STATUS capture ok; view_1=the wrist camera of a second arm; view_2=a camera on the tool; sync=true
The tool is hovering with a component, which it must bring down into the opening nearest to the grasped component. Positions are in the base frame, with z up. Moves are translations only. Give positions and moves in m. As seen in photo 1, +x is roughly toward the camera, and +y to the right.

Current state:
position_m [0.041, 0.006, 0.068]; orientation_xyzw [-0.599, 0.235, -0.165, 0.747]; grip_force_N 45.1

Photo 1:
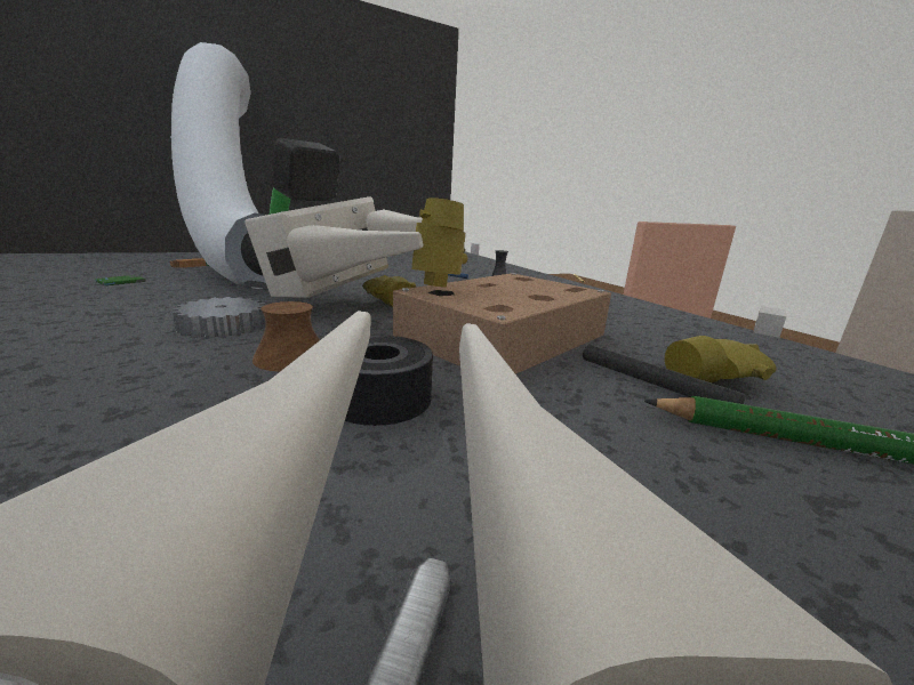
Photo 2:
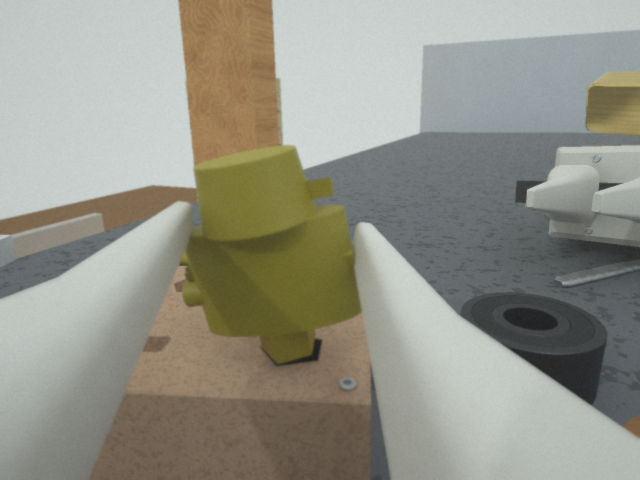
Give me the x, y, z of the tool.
[0.041, 0.006, 0.068]
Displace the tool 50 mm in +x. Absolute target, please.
[0.091, 0.006, 0.068]
